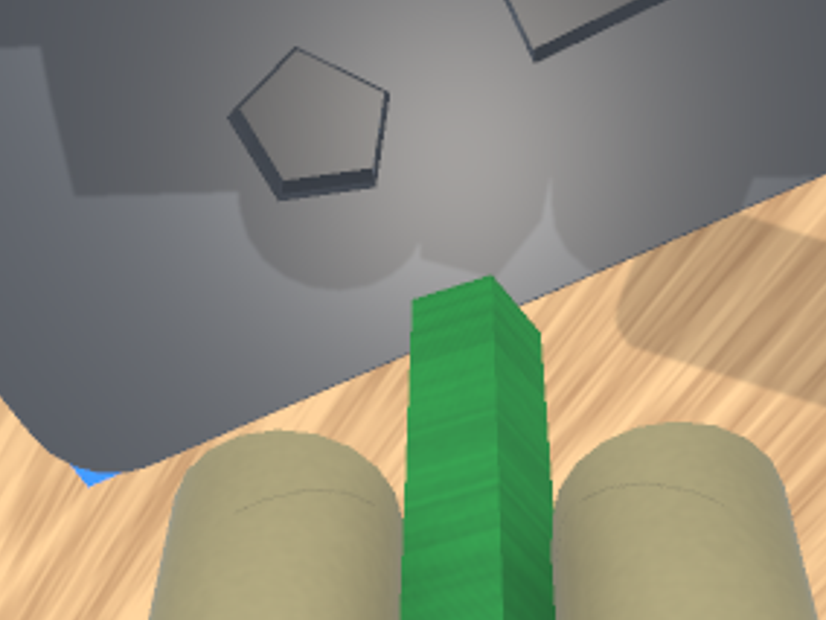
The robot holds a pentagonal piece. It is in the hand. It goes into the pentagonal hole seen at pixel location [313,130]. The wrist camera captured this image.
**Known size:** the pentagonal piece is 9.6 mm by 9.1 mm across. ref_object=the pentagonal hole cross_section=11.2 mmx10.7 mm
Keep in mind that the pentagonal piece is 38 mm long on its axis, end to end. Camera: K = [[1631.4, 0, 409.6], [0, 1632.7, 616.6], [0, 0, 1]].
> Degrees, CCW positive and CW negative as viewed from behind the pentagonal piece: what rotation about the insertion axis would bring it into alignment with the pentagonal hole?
25°

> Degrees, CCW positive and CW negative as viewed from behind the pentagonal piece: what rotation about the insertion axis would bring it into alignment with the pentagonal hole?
25°

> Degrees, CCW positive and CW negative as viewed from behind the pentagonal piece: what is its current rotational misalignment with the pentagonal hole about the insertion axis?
-25°

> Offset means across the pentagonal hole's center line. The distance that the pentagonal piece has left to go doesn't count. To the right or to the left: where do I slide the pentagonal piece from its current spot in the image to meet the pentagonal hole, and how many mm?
To the left, 12.2 mm

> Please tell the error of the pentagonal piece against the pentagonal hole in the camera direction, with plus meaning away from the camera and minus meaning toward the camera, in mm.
+9.1 mm

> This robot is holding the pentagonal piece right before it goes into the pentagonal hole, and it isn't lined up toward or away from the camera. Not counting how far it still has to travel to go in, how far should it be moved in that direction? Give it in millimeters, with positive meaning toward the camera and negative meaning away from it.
+9.1 mm

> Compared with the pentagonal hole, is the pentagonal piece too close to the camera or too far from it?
Too far
